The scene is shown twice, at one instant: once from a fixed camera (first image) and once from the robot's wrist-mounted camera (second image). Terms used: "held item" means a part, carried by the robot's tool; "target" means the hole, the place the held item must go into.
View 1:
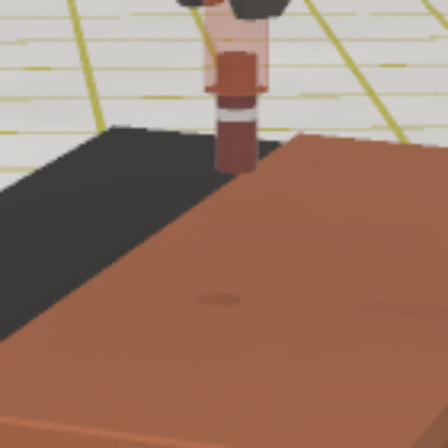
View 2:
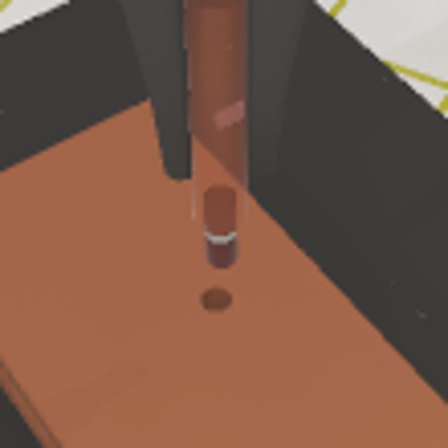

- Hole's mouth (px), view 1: (218, 299)
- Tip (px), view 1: (236, 169)
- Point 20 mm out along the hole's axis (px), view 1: (221, 74)
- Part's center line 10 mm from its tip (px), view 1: (236, 55)
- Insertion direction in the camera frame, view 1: [-0.02, 0.96, 0.28]
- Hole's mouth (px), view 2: (216, 299)
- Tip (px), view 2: (221, 257)
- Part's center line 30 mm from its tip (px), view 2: (216, 53)
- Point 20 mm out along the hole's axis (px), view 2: (207, 186)
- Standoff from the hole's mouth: 11.1 mm
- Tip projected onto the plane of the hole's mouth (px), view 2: (225, 316)
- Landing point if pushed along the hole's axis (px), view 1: (234, 291)

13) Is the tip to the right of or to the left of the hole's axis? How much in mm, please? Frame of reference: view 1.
Right, 1.4 mm

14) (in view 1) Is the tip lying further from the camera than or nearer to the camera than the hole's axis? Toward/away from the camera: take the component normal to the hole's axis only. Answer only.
Further

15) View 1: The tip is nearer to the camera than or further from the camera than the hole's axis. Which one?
Further

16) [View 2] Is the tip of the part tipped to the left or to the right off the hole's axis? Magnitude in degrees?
Left, 1.4°
